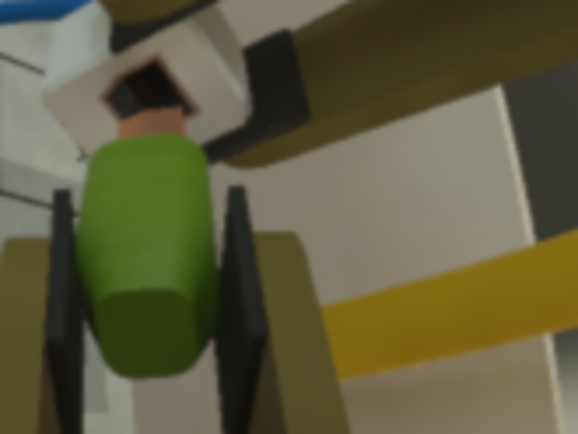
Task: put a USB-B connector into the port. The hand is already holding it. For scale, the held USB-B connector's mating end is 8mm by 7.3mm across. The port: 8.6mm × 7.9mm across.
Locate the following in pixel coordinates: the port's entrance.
(147, 100)

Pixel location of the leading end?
(154, 141)

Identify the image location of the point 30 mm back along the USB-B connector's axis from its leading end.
(148, 307)

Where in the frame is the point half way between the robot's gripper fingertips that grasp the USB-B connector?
(149, 269)

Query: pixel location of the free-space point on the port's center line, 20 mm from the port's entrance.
(147, 211)

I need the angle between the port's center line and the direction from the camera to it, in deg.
34°

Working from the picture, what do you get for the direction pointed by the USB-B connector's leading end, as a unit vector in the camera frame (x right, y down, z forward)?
[0.03, -0.62, 0.78]

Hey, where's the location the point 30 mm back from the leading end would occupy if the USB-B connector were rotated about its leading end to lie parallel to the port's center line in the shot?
(156, 345)

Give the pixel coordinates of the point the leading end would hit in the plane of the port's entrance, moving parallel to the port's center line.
(153, 109)

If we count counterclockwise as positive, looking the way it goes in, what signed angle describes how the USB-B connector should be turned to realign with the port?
24°

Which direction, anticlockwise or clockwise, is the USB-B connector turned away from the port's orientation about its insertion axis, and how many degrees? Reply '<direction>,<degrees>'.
clockwise,24

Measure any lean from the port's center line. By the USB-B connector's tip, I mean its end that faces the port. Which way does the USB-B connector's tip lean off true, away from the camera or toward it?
Away

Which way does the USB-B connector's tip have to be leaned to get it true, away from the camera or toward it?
Toward
